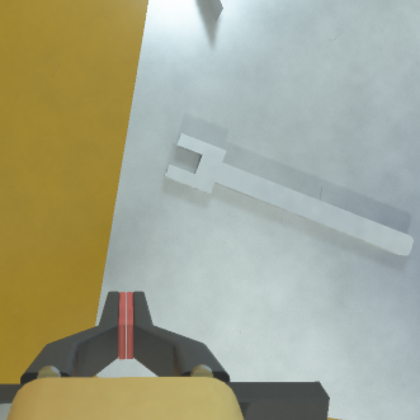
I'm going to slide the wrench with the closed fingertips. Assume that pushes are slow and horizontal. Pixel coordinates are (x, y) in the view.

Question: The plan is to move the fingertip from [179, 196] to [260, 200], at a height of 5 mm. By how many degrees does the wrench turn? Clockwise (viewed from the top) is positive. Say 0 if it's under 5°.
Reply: 0
